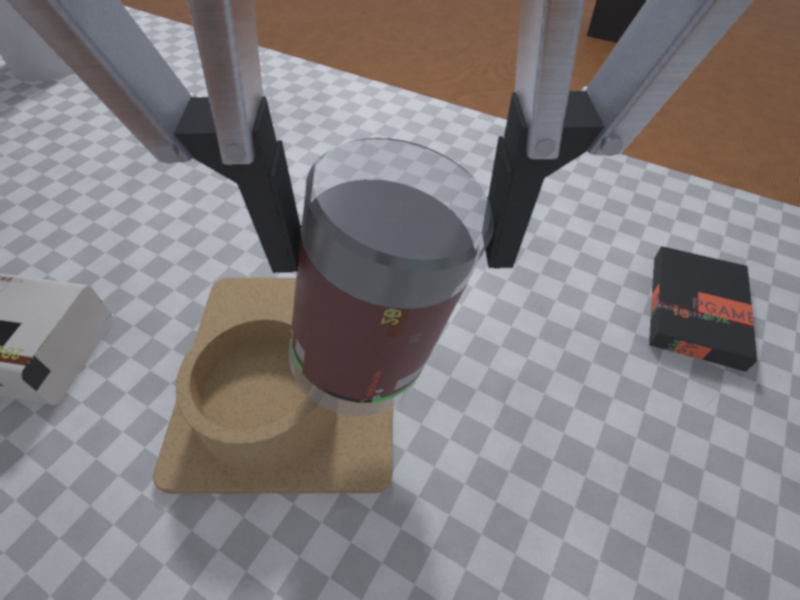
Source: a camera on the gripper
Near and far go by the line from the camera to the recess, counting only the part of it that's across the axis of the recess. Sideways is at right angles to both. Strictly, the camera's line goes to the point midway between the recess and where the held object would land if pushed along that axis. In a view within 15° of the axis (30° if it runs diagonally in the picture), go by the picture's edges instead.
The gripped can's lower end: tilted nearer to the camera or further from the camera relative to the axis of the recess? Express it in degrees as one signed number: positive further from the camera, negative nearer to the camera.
5
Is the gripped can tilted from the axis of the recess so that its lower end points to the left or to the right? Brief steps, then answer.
Lower end at x=355, y=357
50 mm back along its center line: x=379, y=277
If it were straight, that would be at x=343, y=275
The difference has a component of 32.4 px to the right
At about 3.06 px/mm, that's 32.4 / 3.06 = 10.6 mm
Its upper end leans asin(10.6 / 50) = 12° that way, so its lower end points to the left
Answer: left
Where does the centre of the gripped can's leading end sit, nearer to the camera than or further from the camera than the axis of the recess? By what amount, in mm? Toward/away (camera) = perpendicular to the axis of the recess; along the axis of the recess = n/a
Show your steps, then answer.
Lower end at x=355, y=357, recess at x=254, y=370
Gap along the axis ≈ 13.6 mm
Pushed straight in, it lands at x=357, y=374
Its miss has a component of 35.8 px nearer to the camera
Scale that way ≈ 2.0 px/mm
Offset = 35.8 / 2.0 = 17.9 mm
Answer: 17.9 mm nearer
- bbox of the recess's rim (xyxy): [190, 319, 317, 429]
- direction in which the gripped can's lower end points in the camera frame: [-0.22, 0.61, 0.76]
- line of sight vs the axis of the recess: 34 deg
